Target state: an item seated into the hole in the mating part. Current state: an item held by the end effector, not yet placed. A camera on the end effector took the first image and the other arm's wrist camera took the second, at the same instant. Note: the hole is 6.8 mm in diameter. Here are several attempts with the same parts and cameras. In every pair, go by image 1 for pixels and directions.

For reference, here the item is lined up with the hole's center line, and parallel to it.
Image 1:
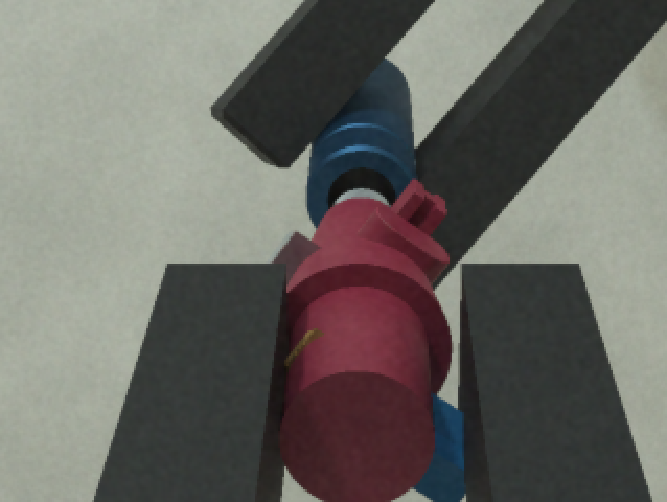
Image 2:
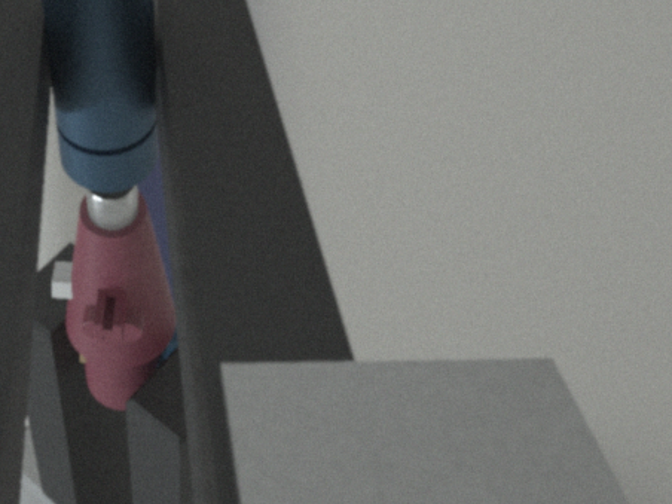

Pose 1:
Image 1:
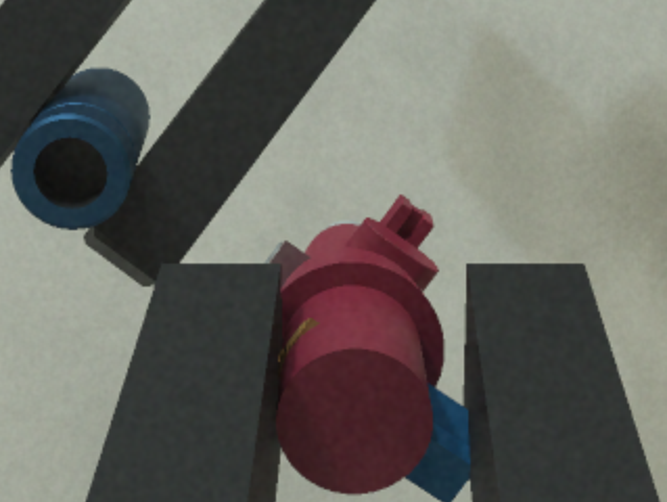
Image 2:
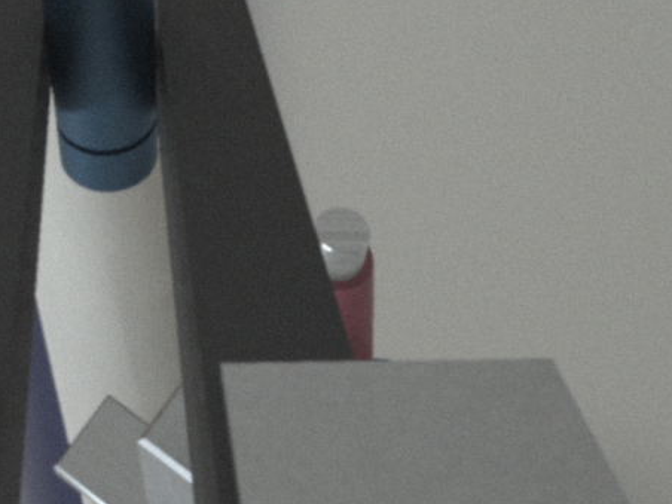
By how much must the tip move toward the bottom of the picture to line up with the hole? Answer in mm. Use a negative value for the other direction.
-7.7
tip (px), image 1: (346, 249)
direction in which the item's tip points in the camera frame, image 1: [-0.06, -0.31, 0.95]
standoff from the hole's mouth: 1.4 mm

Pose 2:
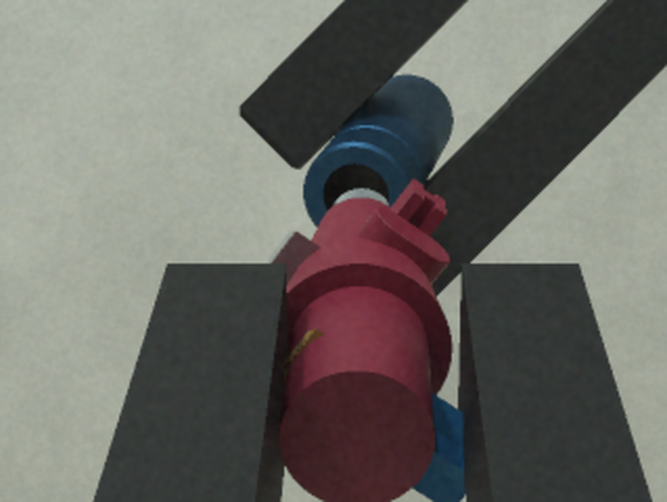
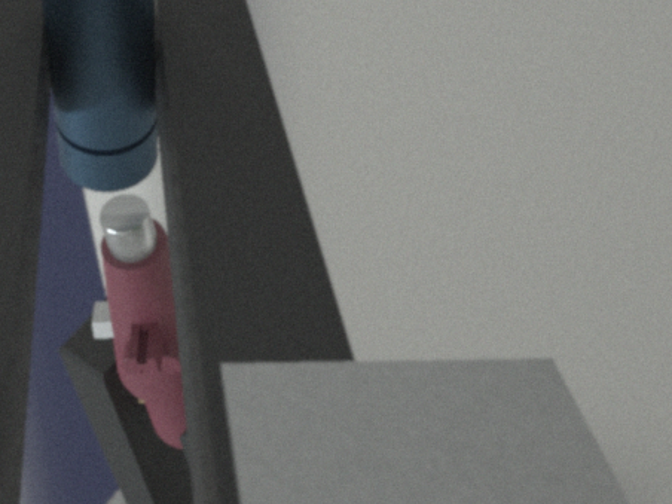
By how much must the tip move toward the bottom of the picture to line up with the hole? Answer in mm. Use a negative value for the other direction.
0.4
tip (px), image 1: (361, 217)
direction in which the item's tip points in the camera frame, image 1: [-0.03, -0.41, 0.91]
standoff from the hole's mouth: 8.5 mm
